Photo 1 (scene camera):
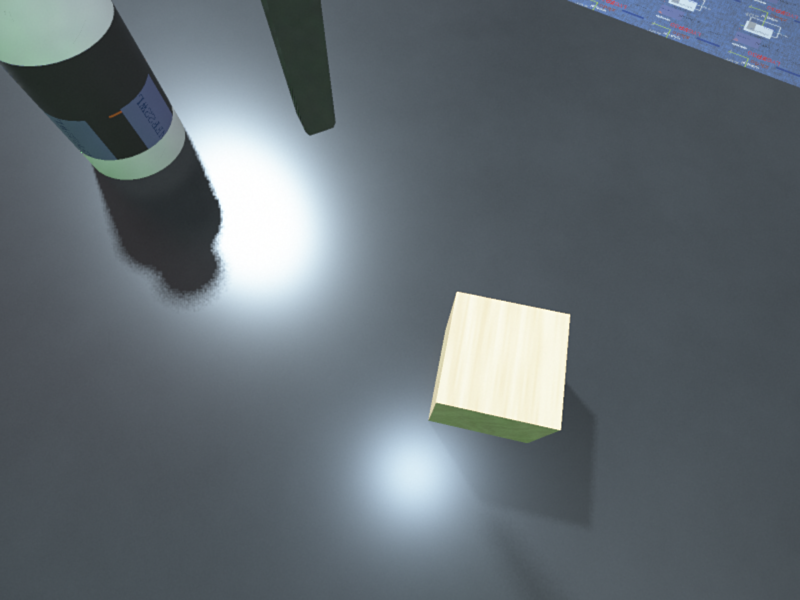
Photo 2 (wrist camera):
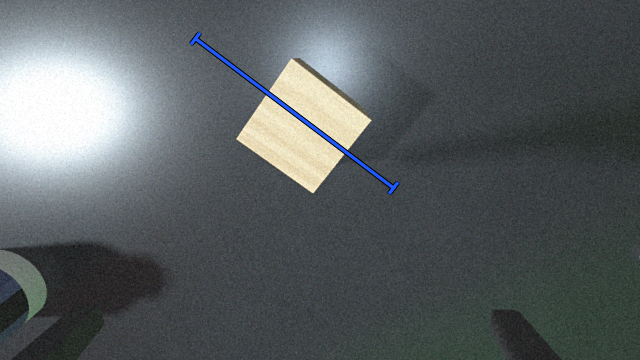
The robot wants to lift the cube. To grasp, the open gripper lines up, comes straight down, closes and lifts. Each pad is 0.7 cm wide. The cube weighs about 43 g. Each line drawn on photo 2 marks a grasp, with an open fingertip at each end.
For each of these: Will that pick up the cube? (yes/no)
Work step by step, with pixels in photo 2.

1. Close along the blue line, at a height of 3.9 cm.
Open fingertips: (195, 38) and (393, 187)
Way in: clear.
The fingers overlap it by 0.3 cm from their tips.
Width at the pads: 4.1 cm
Once gripped, the pads press on it head-on.
Weight: about 43 g
Center of mass: (305, 121), 0.3 cm horizontally from the middle of where it's gripped
The pads can hold that.
Answer: yes
